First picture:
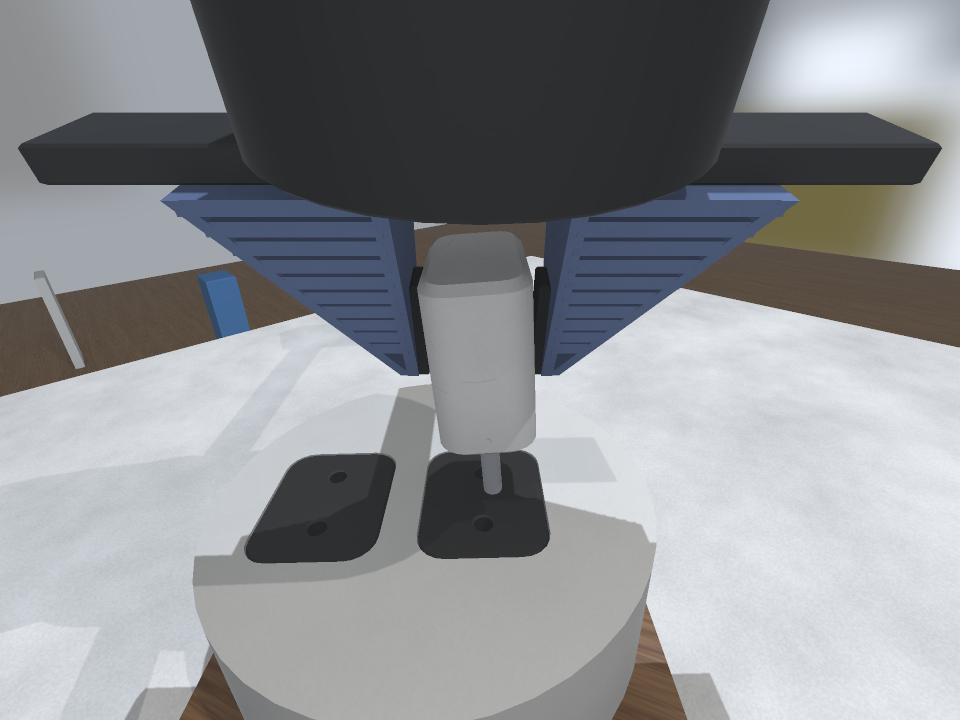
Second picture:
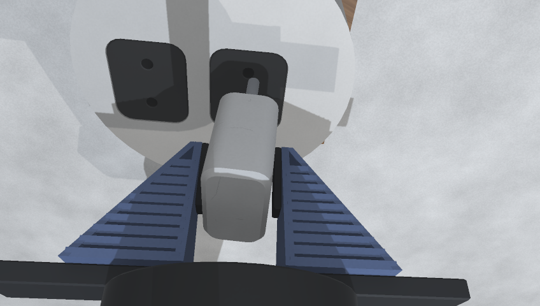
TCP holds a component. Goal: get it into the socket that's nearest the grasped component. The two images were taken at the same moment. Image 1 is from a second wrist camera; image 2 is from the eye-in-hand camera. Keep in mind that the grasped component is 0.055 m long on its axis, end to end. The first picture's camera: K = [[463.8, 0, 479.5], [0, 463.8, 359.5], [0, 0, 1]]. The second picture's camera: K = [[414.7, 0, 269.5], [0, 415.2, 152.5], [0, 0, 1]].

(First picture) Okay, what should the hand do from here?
Swing the component's back end 3° right and 4° farther from the camera, pivoting on its tip. Move the component 2.7 mm left and 2.6 mm closer to the camera. Then slide it straight in.
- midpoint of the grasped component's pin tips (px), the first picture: [492, 462]
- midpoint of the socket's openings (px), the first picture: [483, 496]
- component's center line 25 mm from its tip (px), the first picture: [485, 381]
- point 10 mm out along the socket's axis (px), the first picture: [481, 465]
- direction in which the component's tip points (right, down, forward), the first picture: [0.08, 0.86, 0.50]
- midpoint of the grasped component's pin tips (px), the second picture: [252, 100]
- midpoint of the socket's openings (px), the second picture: [247, 93]
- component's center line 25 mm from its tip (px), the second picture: [245, 143]
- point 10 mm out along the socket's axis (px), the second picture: [245, 106]
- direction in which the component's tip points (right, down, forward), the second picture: [0.07, -0.71, 0.70]
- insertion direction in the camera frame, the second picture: [0.02, -0.67, 0.74]
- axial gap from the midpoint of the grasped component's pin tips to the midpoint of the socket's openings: 9.0 mm
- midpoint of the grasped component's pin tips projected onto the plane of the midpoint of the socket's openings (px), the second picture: [253, 88]
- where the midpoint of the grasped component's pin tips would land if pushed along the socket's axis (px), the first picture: [492, 488]
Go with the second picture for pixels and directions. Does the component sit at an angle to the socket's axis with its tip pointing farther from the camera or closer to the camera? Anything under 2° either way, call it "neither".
closer
